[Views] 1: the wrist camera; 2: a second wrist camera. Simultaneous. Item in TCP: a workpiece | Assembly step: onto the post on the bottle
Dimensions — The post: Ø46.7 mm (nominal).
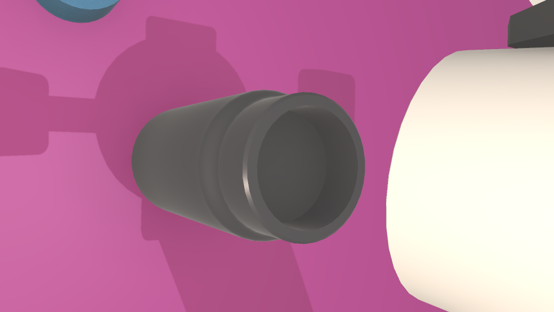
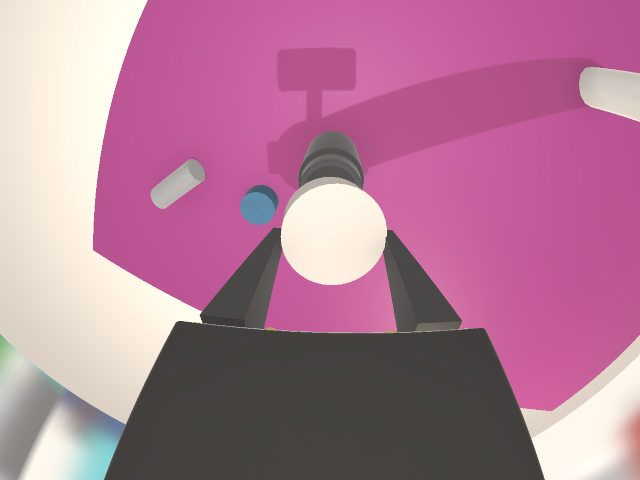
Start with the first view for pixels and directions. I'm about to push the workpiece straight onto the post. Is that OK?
Not yet. Swing the workpiece's tail end 6° toward the top of the picture and 11° to the near side, pivoting on its leading end. Then guide it straight on.
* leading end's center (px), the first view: [456, 178]
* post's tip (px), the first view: [311, 168]
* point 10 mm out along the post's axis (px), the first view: [332, 169]
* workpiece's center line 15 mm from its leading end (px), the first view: [534, 191]
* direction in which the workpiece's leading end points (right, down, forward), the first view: [-0.67, -0.13, 0.73]
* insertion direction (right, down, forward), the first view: [-0.53, -0.01, 0.85]
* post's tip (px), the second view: [330, 190]
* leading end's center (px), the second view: [329, 222]
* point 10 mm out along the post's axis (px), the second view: [330, 195]
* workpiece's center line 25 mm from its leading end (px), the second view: [334, 236]
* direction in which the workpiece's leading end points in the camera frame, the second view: [-0.10, -0.32, 0.94]
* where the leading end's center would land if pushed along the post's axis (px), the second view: [330, 190]
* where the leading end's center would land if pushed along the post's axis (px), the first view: [311, 168]
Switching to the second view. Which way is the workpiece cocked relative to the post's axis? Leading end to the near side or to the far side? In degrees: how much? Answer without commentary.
far side, 11°
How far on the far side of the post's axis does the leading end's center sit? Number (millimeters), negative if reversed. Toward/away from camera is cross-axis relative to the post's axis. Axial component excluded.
0.0
